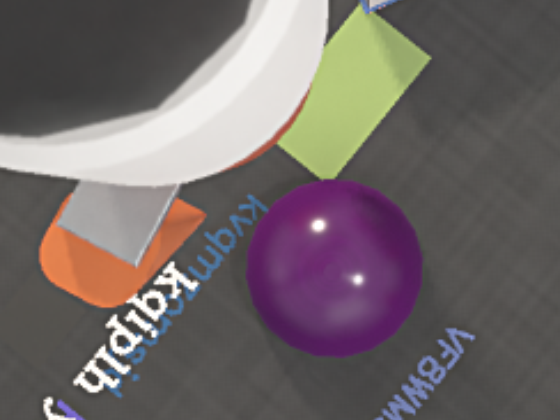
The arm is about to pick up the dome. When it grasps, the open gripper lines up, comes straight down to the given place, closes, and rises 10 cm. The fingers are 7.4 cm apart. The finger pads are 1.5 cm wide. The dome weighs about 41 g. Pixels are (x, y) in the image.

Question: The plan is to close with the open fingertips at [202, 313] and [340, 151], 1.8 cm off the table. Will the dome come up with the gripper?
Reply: No.
